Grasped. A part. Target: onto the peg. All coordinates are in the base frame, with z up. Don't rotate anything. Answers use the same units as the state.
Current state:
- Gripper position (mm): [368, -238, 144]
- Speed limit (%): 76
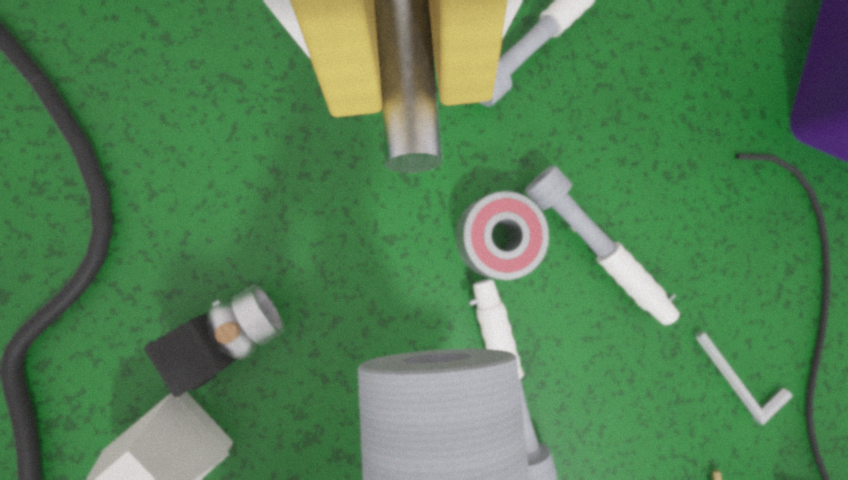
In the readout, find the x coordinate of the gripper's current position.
368 mm
